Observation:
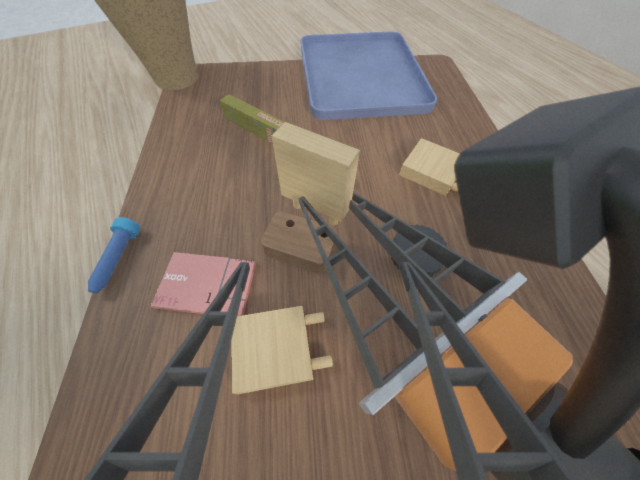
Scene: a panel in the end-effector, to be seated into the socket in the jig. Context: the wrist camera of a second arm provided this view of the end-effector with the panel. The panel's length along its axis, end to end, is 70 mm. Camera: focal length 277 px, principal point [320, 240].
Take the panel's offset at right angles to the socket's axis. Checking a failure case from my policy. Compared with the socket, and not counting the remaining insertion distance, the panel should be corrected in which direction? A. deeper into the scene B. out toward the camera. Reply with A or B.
A

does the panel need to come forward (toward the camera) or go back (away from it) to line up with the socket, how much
back, 3.0 mm

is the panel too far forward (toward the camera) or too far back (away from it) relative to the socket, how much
too far forward, 3.0 mm

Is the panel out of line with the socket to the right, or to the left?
right

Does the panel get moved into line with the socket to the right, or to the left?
left

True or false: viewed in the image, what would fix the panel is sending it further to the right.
False

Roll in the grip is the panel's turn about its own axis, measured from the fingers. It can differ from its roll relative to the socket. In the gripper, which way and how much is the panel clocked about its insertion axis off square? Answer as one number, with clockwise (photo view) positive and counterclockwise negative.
-26°

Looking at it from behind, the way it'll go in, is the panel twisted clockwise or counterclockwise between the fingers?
counterclockwise

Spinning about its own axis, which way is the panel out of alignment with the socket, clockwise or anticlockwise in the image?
It's out clockwise.
